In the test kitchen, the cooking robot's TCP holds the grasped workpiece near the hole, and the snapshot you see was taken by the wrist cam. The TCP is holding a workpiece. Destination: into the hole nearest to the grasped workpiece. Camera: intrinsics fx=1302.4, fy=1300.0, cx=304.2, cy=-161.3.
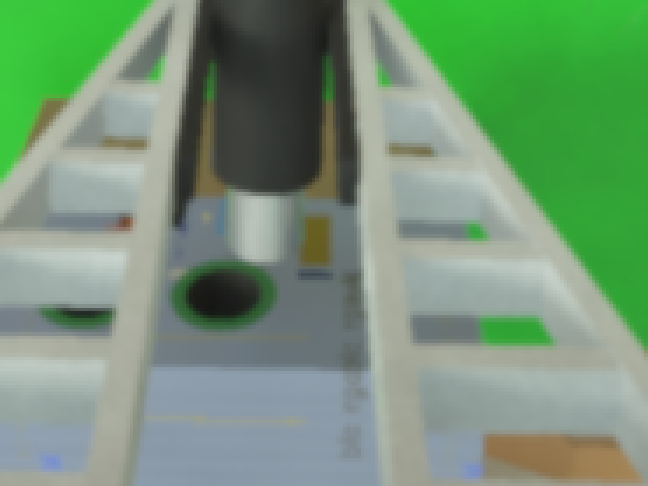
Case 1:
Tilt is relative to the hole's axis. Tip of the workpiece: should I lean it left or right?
Right.

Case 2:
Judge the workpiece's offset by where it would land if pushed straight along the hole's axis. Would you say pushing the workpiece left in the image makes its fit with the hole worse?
No

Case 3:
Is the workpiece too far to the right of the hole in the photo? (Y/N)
Y

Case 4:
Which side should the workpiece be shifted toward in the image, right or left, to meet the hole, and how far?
Left, 6.1 mm

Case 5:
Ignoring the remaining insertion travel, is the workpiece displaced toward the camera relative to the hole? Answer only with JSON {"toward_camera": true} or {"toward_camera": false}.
{"toward_camera": true}
